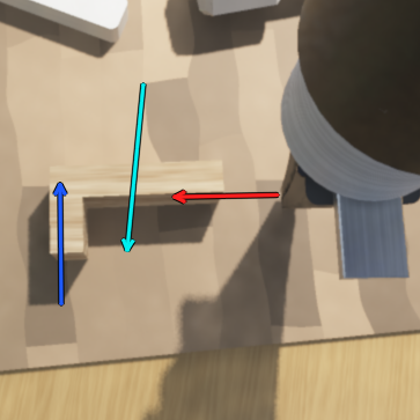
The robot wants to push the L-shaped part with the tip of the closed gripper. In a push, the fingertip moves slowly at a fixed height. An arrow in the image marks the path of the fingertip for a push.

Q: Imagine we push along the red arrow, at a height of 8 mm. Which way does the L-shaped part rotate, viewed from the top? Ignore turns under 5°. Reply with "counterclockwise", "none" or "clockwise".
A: none
